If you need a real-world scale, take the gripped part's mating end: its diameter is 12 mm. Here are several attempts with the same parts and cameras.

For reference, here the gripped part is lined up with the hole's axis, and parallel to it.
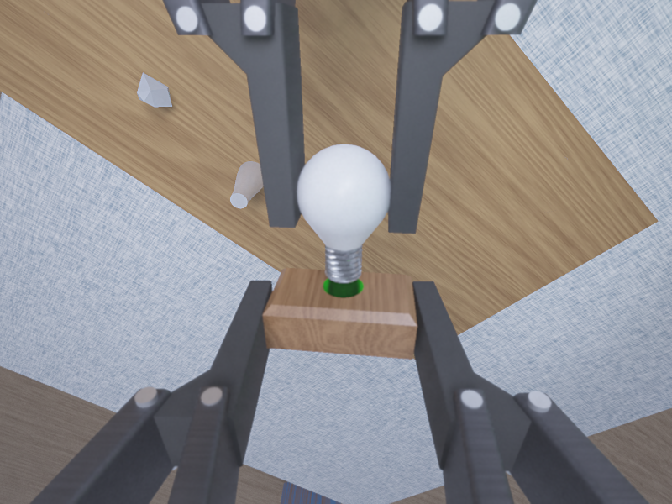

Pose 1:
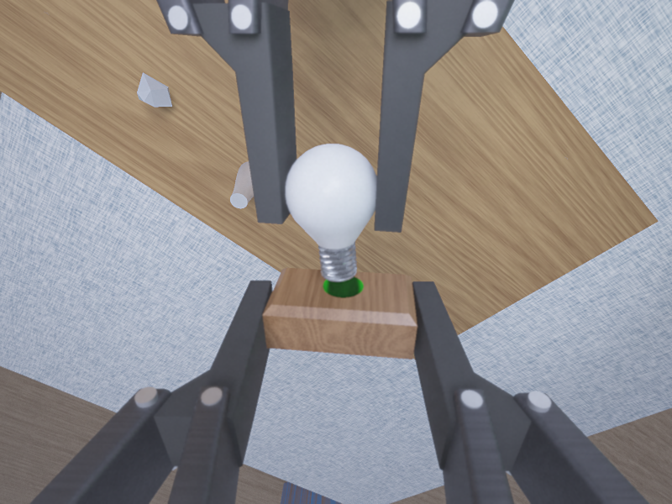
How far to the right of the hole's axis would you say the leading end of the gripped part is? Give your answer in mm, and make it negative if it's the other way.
-1.4
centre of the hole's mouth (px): [343, 285]
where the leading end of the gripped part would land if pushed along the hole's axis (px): [339, 284]

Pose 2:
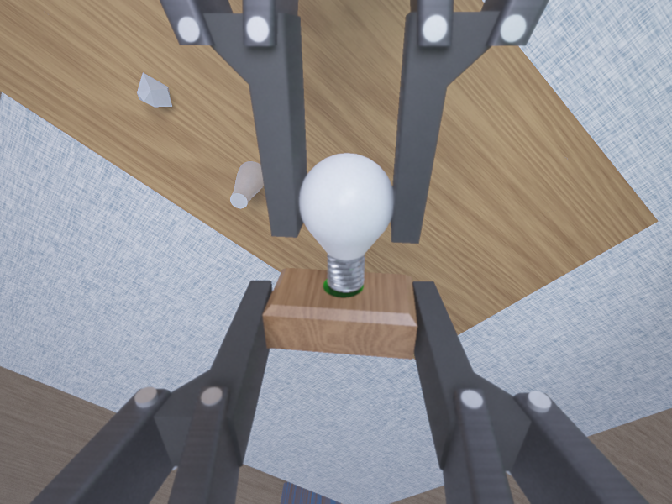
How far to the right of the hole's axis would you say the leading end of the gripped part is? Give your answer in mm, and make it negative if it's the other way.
+0.8
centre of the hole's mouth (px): [343, 285]
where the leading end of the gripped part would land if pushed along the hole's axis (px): [345, 289]

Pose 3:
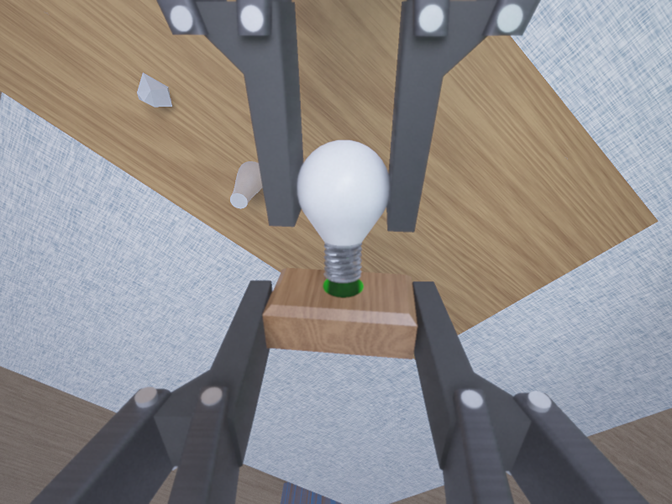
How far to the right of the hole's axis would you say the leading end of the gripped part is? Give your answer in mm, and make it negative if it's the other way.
-0.2
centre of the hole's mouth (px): [343, 285]
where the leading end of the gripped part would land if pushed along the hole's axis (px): [342, 291]

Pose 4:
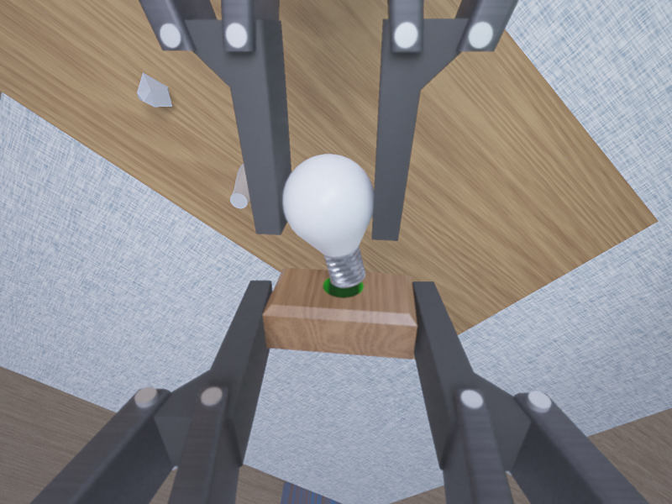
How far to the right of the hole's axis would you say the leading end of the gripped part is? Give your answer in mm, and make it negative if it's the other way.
+1.7
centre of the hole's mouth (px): [343, 285]
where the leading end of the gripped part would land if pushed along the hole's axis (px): [348, 283]

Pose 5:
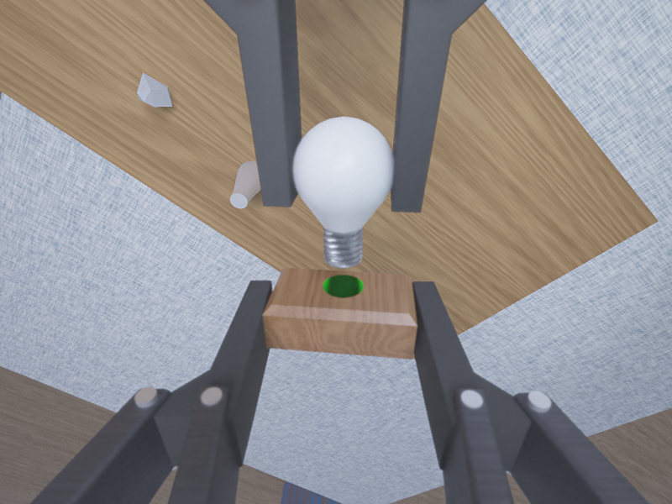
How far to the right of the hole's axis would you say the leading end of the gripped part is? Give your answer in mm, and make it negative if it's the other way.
-0.2
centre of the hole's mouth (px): [343, 285]
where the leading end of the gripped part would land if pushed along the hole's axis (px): [342, 292]

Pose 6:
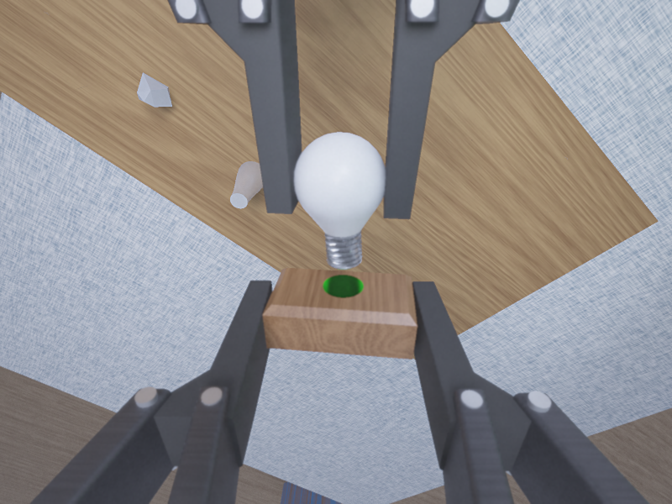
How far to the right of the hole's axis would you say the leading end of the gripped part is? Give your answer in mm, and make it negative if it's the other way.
+0.3
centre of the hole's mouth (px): [343, 285]
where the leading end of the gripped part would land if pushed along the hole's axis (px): [344, 278]

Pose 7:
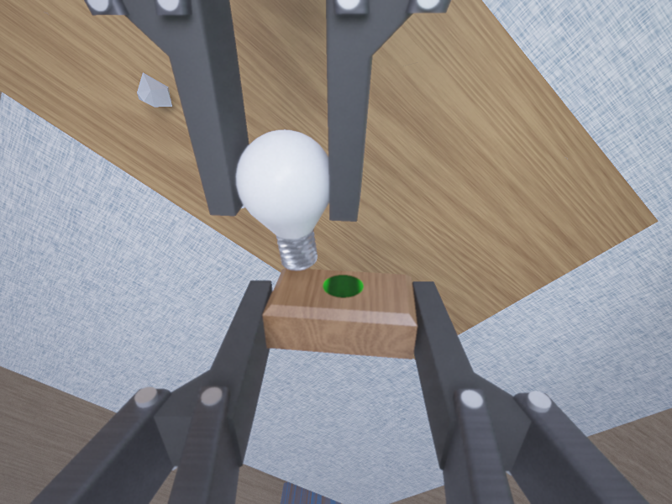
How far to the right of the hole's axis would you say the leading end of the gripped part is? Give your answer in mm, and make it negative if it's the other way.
-14.0
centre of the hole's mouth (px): [343, 285]
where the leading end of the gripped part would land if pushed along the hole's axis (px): [301, 283]
